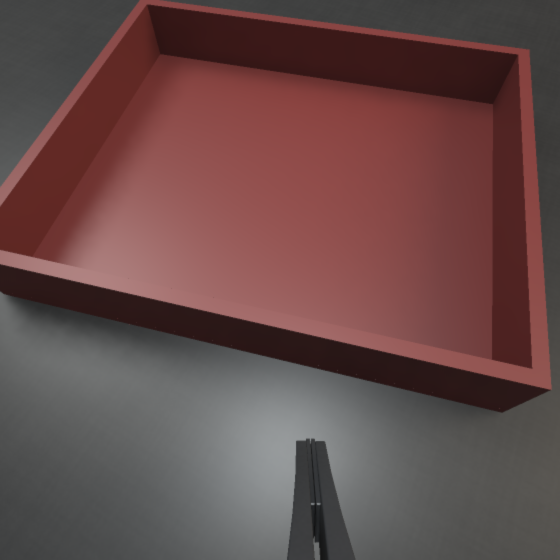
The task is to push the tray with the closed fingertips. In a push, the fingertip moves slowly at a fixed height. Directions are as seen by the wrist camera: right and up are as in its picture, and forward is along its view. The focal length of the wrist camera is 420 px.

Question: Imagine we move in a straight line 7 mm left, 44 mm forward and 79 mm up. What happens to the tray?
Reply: It slides along with almost no turn.

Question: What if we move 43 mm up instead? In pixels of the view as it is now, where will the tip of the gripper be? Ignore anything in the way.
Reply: (309, 279)

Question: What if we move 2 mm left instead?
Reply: (302, 454)

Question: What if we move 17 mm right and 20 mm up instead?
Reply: (380, 372)
